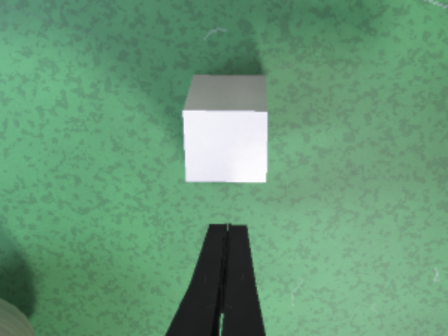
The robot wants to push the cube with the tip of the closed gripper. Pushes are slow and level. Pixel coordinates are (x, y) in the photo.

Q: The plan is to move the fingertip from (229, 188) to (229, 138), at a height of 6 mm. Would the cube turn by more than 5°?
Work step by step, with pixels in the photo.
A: In the photo, it goes mostly up.
The center of mass is at (227, 125). Projected to the push's height, it's at (228, 116).
The push's line passes through the center of mass.
Pushing up, through the center of mass, slides it with almost no turn.
Answer: No.
